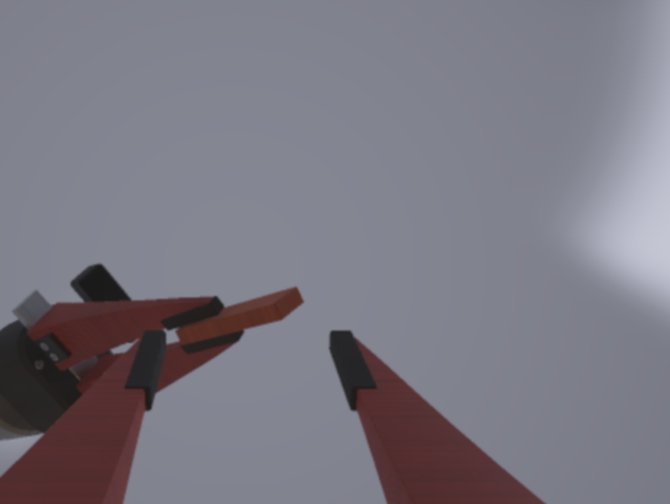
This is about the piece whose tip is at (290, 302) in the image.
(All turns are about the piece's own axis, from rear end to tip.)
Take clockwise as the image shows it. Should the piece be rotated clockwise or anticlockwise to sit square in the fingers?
Anticlockwise
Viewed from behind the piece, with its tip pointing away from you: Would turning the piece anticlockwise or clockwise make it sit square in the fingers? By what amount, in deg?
Clockwise, 15°
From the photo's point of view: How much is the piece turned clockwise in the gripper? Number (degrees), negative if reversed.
+15
